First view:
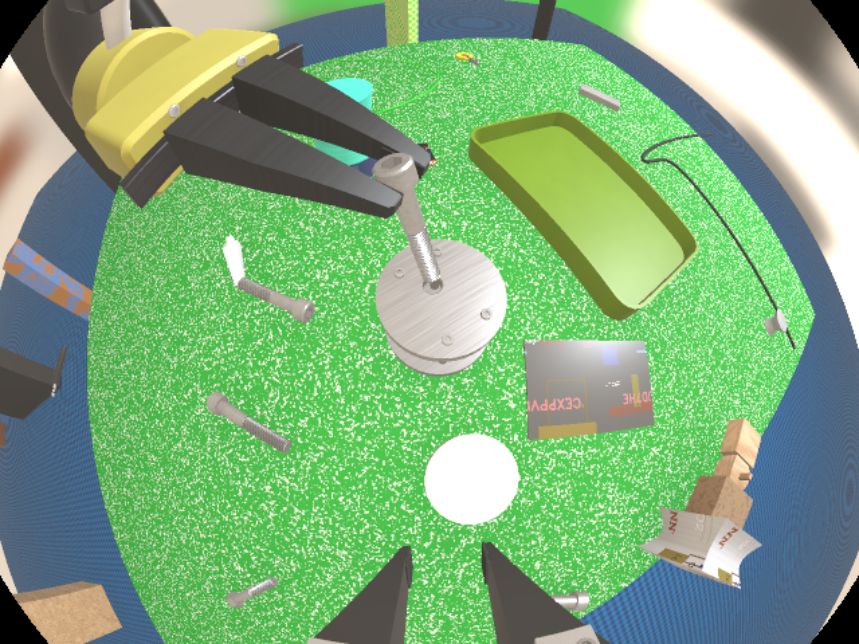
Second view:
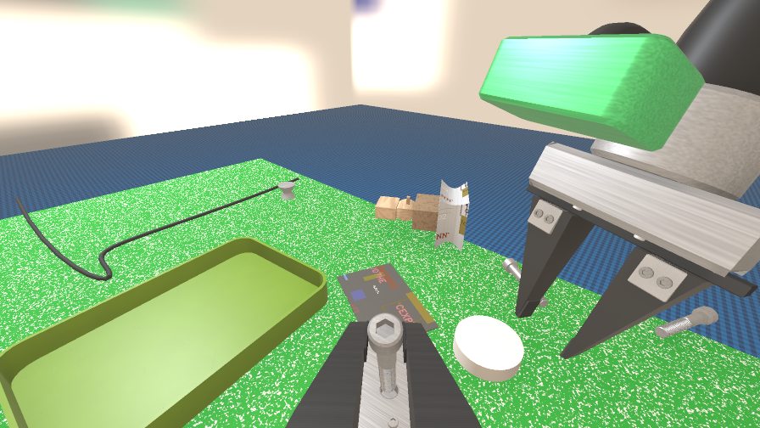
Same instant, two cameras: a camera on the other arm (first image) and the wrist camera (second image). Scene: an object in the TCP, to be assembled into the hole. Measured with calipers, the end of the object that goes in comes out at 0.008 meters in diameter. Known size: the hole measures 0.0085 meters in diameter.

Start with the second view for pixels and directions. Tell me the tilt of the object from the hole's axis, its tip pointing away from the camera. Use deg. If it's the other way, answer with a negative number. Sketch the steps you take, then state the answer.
Tip at [388, 383]
50 mm back along its center line: [385, 334]
If it were straight, that would be at [391, 302]
The difference has a component of 28.3 px closer to the camera
At about 2.04 px/mm, that's 28.3 / 2.04 = 13.9 mm
Its top leans asin(13.9 / 50) = 16° that way, so its tip points farther from the camera
So: +16
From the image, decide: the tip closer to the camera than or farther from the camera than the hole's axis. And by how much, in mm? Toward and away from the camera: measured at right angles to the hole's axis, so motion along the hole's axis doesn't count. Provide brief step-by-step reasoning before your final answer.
The second view: tip at [388, 383], hole at [389, 389]
The first view: tip at [431, 275], hole at [432, 284]
Let g be the gap along the axis, d the offset away from the second view's camera, and s the offset to the right in the second view
s ≈ -0.8 mm
In the second view it looks 2.2 mm out along the axis: 0.54 g + 0.84 d = 2.2
In the first view it looks 3.6 mm out along the axis: 0.46 g - 0.37 d - 0.81 s = 3.6
Solving: g = 5.6 mm, d = -1.0 mm
So: Closer, 1.0 mm
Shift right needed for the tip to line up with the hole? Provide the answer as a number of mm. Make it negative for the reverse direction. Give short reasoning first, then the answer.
Tip at [388, 383], hole at [389, 389]
Gap along the axis ≈ 5.7 mm
Pushed straight in, it lands at [387, 391]
Its miss has a component of 1.6 px left
Scale that way ≈ 2.1 px/mm
Offset = 1.6 / 2.1 = 0.8 mm
So: +0.8
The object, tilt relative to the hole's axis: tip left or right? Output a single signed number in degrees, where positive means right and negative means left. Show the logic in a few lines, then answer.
Tip at [388, 383]
50 mm back along its center line: [385, 334]
If it were straight, that would be at [391, 302]
The difference has a component of 4.0 px left
At about 2.68 px/mm, that's 4.0 / 2.68 = 1.5 mm
Its top leans asin(1.5 / 50) = 2° that way, so its tip points right
So: +2
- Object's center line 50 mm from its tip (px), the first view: [396, 175]
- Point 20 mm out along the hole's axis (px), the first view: [433, 259]
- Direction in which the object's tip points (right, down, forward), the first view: [0.21, 0.48, 0.85]
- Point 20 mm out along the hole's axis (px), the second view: [390, 361]
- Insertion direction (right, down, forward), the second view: [-0.01, 0.89, 0.46]
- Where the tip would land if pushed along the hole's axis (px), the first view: [431, 281]
